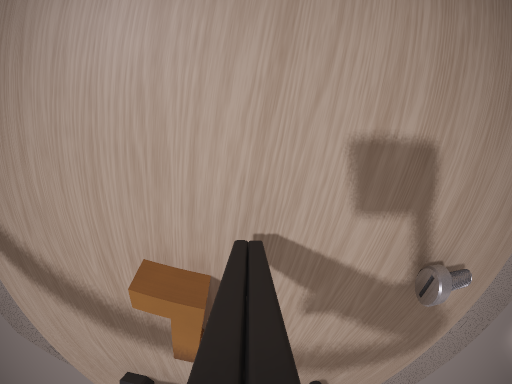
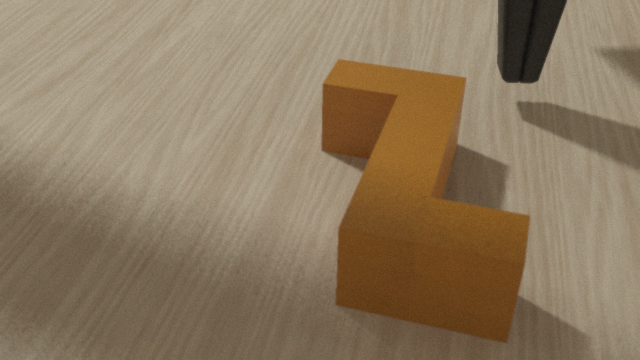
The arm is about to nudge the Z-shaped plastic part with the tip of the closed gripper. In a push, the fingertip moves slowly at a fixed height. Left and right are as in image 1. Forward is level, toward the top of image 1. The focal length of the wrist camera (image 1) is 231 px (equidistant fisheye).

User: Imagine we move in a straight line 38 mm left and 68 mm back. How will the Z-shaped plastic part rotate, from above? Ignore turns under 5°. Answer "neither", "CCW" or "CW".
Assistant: CCW

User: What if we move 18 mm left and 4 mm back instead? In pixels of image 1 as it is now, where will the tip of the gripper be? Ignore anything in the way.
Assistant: [211, 255]
